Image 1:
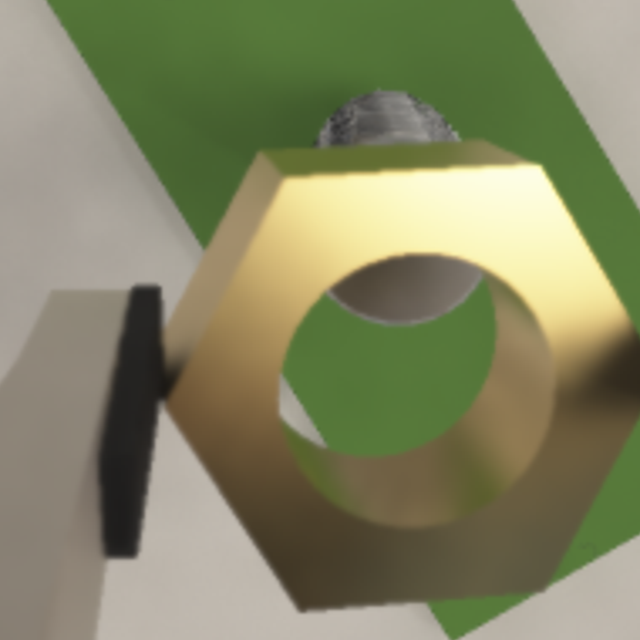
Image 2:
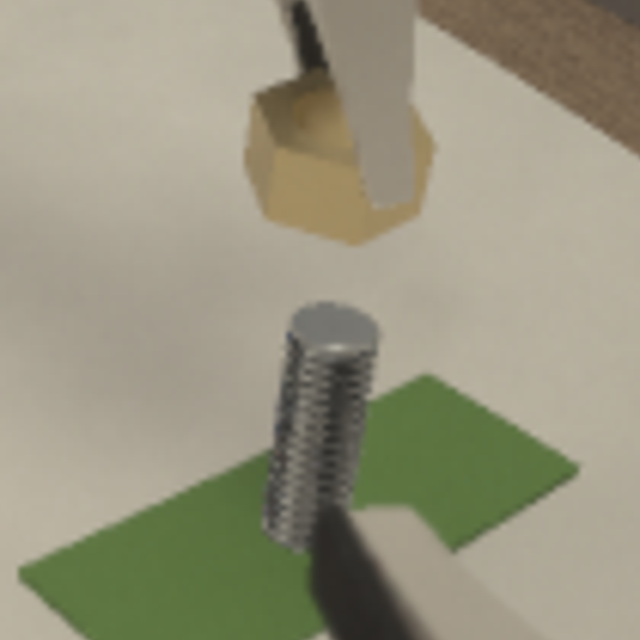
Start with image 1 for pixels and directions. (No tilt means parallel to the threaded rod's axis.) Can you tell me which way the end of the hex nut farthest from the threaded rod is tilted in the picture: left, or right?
Right

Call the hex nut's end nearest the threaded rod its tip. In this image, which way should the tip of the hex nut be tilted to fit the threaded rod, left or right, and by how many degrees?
Right, 9 degrees

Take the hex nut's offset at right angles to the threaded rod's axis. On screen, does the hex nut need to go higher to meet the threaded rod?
Yes

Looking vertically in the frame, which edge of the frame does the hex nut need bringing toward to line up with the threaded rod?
The top edge

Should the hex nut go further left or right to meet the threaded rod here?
right
